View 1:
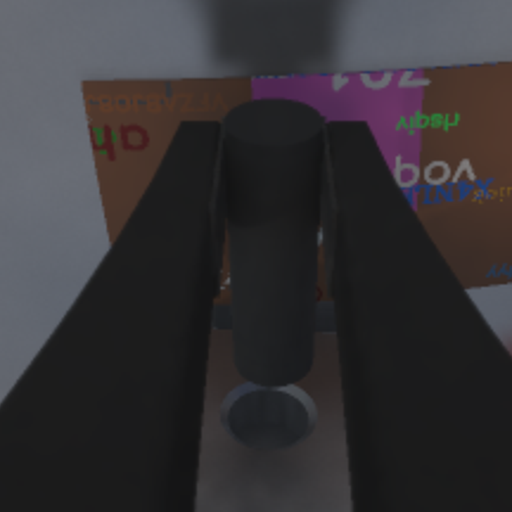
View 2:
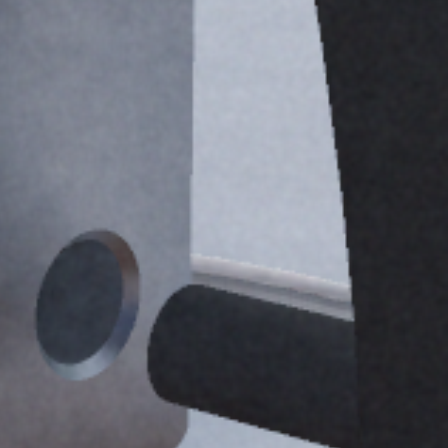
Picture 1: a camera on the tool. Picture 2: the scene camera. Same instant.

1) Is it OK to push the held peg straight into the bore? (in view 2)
No. Swing the held peg's tail end 2 degrees nearer to the camera, pivoting on its leading end. Move the held peg 1.2 mm toward the top of the picture. Then push it straight in.
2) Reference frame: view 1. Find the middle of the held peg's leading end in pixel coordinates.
(273, 358)
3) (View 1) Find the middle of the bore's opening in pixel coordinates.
(268, 413)
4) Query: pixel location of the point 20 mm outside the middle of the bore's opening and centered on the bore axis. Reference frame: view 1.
(273, 344)
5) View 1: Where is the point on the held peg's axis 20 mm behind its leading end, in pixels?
(273, 276)
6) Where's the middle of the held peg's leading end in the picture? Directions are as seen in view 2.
(185, 343)
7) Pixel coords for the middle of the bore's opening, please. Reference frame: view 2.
(89, 305)
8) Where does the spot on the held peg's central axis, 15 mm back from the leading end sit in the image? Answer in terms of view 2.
(294, 372)
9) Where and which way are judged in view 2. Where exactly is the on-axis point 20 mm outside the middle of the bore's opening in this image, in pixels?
(222, 342)
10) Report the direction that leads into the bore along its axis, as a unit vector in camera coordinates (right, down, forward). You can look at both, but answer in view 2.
[-0.76, -0.24, 0.61]
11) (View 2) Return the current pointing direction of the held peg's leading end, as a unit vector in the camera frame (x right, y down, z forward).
[-0.79, -0.23, 0.58]
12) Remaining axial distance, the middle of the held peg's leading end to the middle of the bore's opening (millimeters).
14.9 mm
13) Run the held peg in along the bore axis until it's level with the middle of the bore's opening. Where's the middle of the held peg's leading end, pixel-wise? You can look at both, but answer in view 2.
(88, 316)
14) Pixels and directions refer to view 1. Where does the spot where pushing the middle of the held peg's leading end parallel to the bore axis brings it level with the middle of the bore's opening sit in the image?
(269, 408)
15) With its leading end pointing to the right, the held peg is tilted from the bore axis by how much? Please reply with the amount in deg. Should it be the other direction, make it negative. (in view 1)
+3
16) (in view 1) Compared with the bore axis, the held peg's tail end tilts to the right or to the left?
Left
